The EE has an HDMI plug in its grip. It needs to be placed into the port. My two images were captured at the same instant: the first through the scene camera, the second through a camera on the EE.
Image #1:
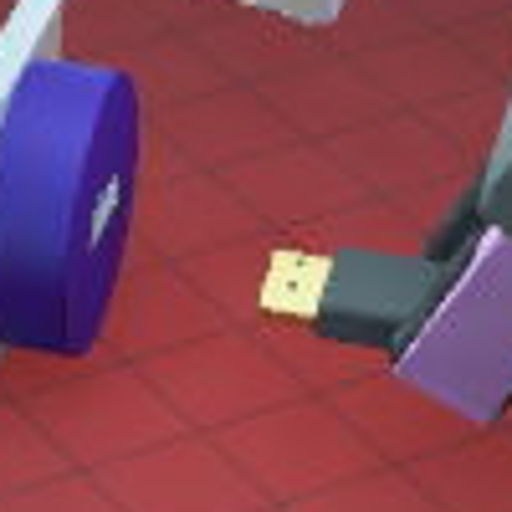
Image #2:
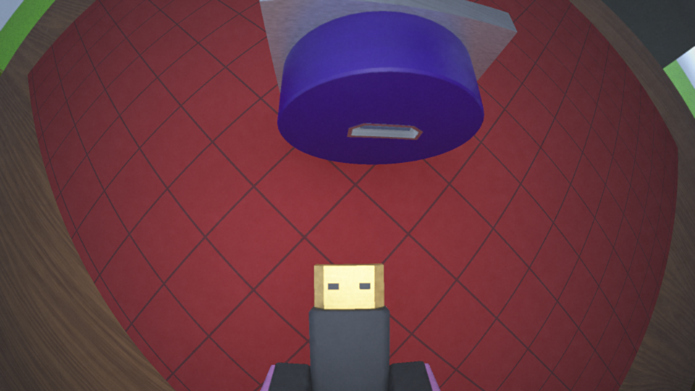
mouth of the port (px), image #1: (104, 208)
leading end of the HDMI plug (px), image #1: (268, 280)
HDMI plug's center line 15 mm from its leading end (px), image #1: (365, 298)
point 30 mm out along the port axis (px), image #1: (293, 241)
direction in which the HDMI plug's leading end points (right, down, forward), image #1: [-0.95, -0.16, 0.27]
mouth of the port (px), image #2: (386, 131)
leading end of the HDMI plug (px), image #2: (348, 264)
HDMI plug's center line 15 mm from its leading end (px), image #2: (349, 335)
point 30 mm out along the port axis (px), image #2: (391, 273)
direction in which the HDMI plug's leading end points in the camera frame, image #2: [-0.01, -0.98, 0.21]
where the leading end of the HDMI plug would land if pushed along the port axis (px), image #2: (347, 135)
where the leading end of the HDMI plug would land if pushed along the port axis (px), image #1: (90, 249)

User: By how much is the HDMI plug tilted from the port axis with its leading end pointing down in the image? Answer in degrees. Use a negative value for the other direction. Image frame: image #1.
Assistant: 0

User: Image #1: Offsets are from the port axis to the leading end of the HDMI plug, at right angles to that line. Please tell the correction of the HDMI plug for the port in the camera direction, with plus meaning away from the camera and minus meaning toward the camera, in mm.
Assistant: +5 mm

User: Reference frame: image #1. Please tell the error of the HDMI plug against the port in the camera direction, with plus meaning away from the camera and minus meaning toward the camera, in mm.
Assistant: -5 mm

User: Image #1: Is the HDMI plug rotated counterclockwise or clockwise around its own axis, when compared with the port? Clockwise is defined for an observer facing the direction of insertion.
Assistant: counterclockwise

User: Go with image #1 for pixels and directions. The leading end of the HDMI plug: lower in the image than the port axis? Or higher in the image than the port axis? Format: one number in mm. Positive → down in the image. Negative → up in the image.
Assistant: 7

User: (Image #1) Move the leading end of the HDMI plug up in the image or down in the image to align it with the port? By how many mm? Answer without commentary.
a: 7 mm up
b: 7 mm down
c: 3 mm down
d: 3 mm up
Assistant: a

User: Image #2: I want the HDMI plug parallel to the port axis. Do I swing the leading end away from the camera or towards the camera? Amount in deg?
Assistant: 0 deg
